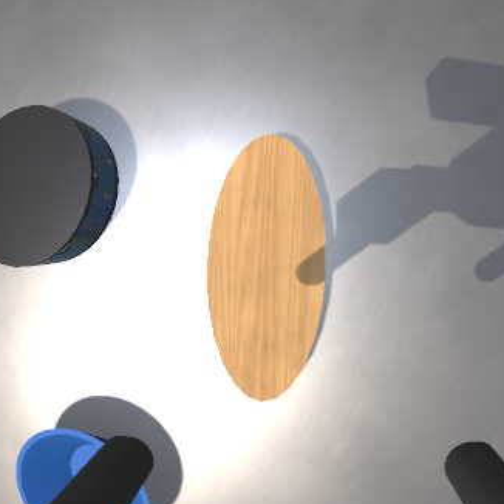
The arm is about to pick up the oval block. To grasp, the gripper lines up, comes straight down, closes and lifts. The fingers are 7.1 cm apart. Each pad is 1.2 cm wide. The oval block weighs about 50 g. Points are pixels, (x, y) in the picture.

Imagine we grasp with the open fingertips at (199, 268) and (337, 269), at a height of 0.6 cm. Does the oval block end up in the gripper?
Yes.
